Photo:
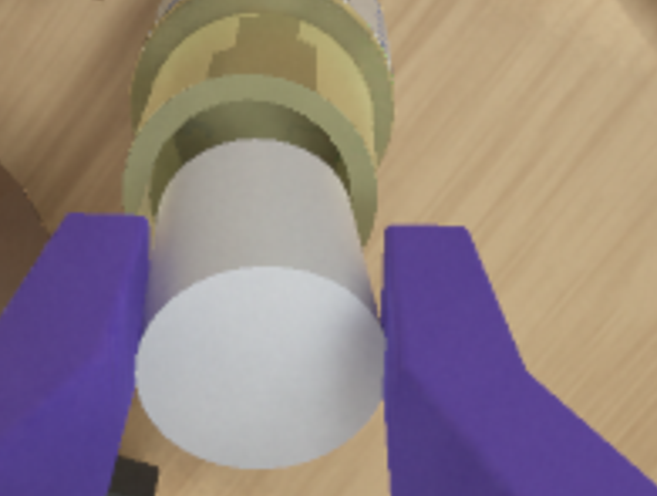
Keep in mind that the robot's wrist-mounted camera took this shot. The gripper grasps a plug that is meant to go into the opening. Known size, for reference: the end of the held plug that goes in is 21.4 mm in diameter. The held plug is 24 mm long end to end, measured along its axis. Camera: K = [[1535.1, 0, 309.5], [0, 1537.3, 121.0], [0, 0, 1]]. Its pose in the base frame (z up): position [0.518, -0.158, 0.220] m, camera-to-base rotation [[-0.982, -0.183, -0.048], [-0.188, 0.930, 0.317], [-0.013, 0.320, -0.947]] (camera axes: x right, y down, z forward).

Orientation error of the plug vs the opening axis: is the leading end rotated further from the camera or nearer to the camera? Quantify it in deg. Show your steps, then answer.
Leading end at (254, 223)
20 mm back along its center line: (261, 342)
If it were straight, that would be at (244, 308)
The difference has a component of 33.8 px further from the camera
At about 9.95 px/mm, that's 33.8 / 9.95 = 3.4 mm
Its rear end leans asin(3.4 / 20) = 10° that way, so its leading end points nearer to the camera
Answer: 10 degrees nearer
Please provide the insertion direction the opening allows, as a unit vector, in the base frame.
[0.00, 0.00, -1.00]
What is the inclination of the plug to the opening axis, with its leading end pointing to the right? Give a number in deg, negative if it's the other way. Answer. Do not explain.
-6
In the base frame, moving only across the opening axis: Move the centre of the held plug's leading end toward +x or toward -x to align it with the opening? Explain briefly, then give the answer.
Move to the right ≈ -0.9 mm, along [-1.00, -0.06, 0.00]
Move further from the camera ≈ 0.1 mm, along [-0.06, 1.00, 0.00]
x: -0.9 × -1.0 + 0.1 × -0.06 = 0.9 mm
Answer: +x
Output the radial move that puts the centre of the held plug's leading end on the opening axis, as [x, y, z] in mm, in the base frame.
[0.9, 0.2, 0.0]
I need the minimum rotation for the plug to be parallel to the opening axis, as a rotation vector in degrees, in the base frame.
[9, 6, 0]
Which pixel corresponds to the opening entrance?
(250, 196)
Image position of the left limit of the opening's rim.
(149, 183)
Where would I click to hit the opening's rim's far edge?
(238, 288)
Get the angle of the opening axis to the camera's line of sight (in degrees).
22
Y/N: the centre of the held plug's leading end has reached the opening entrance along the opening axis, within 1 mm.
No
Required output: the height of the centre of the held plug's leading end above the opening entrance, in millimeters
7.6
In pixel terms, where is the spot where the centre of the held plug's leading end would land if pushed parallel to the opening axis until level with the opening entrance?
(258, 196)
